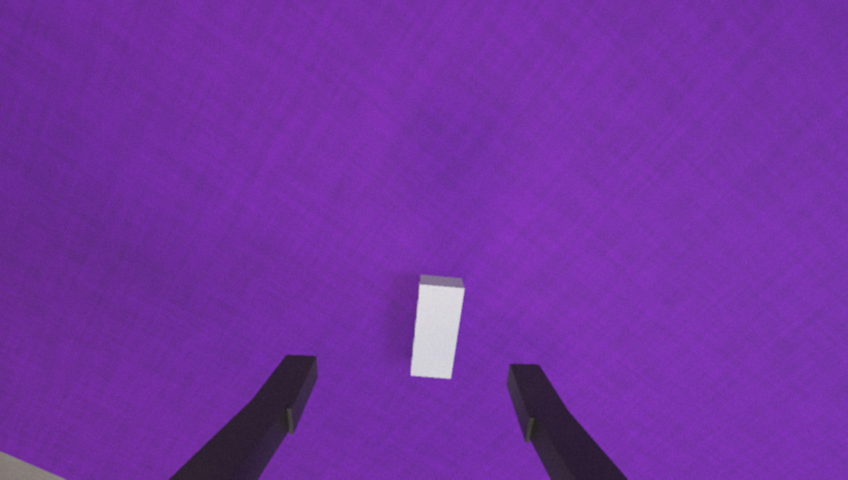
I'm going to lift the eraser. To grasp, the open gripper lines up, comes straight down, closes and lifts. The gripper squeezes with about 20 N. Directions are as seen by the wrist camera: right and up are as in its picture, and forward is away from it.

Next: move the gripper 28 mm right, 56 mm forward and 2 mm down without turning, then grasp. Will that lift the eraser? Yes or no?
Yes

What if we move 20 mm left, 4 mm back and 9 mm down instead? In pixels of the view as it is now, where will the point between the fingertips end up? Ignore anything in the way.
(356, 399)

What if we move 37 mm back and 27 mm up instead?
(408, 323)

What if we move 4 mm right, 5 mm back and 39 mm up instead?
(423, 266)

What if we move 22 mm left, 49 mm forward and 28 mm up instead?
(375, 280)
